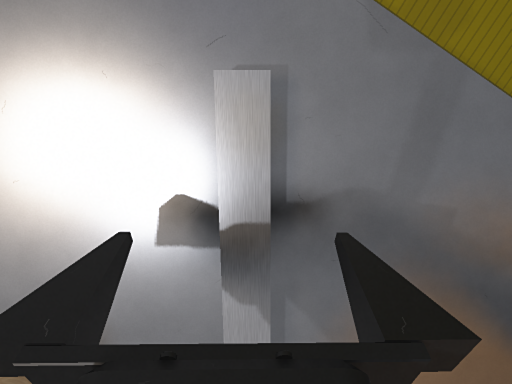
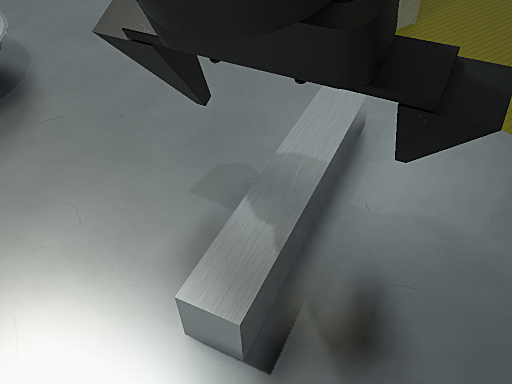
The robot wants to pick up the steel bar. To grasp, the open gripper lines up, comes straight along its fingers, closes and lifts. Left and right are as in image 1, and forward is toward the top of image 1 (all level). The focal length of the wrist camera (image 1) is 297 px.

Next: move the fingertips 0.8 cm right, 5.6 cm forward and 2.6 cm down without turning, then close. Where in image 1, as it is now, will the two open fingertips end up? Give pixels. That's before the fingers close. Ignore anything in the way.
(156, 119) and (341, 122)

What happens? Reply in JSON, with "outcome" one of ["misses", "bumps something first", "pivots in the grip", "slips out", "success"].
{"outcome": "pivots in the grip"}

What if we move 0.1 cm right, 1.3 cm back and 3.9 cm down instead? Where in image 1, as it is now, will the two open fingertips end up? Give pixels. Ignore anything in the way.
(159, 233) and (318, 234)

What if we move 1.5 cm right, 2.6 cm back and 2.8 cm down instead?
(178, 259) and (344, 259)

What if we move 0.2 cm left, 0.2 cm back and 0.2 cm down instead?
(130, 238) and (330, 238)

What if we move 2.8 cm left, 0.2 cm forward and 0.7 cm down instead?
(81, 228) and (278, 229)

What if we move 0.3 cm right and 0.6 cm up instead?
(133, 240) and (346, 241)
